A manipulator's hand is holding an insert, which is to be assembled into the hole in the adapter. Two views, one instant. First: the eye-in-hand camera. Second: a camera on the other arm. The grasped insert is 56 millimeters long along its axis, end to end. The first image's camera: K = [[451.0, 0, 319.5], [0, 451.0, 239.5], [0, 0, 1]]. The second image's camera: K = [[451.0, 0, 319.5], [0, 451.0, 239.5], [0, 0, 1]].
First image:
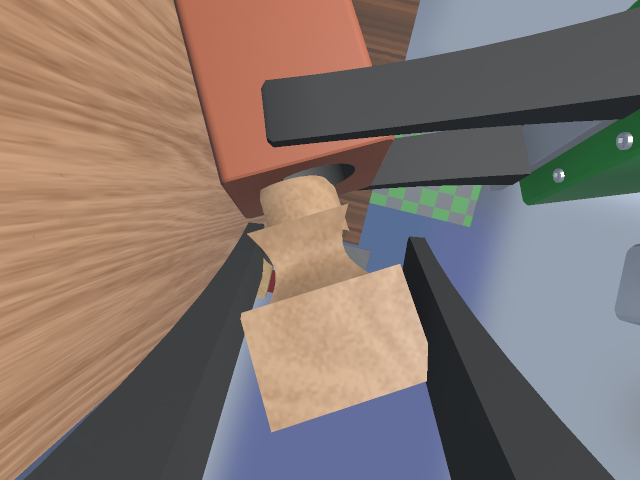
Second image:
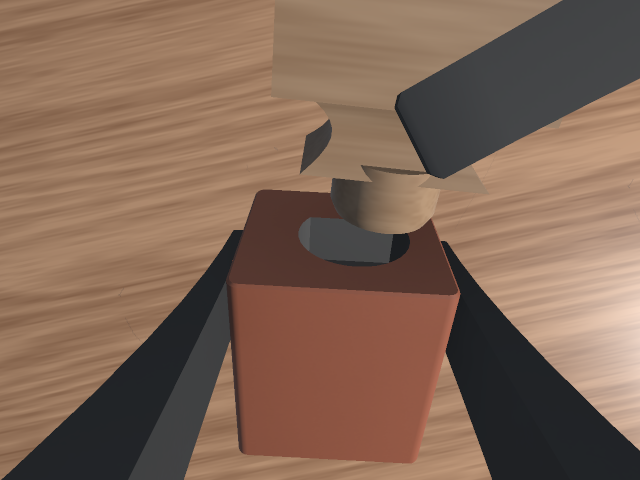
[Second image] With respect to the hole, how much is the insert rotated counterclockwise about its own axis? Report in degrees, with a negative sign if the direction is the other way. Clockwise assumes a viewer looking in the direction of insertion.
0

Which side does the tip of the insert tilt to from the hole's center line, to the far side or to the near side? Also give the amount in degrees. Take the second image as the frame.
1° to the far side

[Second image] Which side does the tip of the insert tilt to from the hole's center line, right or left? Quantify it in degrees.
3° left

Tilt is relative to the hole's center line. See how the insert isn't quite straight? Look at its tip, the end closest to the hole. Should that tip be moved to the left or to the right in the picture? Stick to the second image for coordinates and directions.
Right

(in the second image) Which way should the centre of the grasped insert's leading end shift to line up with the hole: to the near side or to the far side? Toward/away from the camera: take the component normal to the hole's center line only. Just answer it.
Near side
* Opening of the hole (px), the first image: (311, 181)
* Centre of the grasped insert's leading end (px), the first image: (287, 193)
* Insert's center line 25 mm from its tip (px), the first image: (312, 276)
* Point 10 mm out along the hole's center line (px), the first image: (320, 212)
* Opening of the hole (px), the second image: (354, 235)
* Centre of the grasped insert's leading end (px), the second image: (380, 209)
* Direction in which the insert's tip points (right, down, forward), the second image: [-0.10, 0.84, 0.54]
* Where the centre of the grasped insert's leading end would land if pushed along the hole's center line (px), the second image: (378, 220)
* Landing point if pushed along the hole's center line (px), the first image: (284, 182)

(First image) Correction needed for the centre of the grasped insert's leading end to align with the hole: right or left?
Right

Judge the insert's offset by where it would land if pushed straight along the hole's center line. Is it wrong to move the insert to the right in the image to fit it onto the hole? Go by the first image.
No
